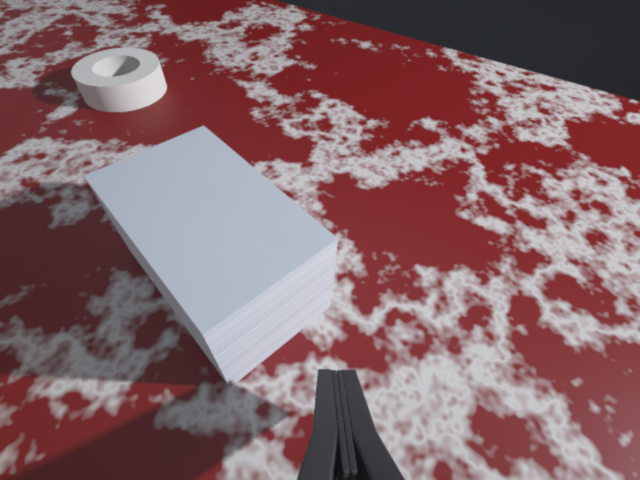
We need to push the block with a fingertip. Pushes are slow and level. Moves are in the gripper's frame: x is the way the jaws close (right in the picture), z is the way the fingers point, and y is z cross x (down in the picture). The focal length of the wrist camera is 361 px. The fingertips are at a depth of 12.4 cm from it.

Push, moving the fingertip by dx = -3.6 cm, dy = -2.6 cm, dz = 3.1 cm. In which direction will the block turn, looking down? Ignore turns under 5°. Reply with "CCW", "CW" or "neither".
neither
